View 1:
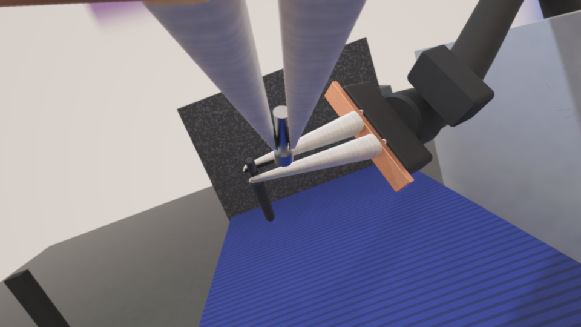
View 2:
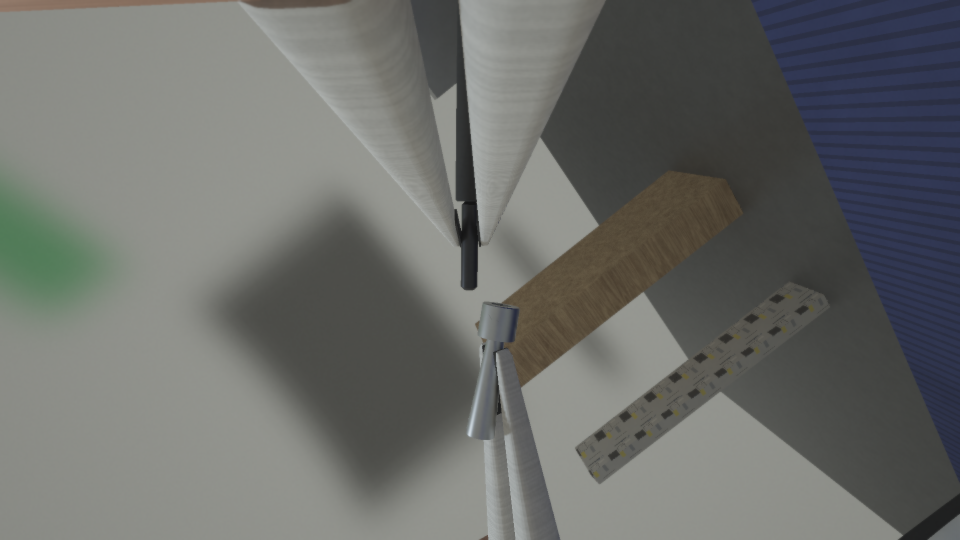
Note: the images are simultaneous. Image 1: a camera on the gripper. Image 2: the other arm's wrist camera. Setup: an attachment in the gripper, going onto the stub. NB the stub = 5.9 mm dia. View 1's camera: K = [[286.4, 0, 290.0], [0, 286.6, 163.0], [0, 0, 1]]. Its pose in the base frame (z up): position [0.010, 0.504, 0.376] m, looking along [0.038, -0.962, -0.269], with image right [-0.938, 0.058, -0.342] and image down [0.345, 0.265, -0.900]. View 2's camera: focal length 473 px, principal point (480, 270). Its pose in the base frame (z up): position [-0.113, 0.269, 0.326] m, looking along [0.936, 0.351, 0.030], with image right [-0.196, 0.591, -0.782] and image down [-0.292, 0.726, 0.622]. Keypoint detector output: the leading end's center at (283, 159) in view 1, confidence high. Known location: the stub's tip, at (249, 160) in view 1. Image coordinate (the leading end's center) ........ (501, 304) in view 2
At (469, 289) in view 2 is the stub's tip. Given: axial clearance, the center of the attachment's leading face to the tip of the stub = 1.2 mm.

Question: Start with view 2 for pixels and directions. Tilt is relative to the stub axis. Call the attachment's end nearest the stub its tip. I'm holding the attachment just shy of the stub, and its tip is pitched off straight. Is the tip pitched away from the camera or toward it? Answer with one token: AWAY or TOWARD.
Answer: AWAY

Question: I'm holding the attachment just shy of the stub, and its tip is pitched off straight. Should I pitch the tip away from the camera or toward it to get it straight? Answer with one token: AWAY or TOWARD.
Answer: TOWARD

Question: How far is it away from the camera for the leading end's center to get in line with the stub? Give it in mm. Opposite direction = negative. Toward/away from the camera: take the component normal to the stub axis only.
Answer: +18.7

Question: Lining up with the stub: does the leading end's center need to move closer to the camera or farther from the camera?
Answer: farther
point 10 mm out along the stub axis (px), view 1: (246, 153)
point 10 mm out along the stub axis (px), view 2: (468, 317)
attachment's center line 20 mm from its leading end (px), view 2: (491, 368)
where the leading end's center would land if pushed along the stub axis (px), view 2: (501, 301)
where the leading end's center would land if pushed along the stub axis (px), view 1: (283, 160)
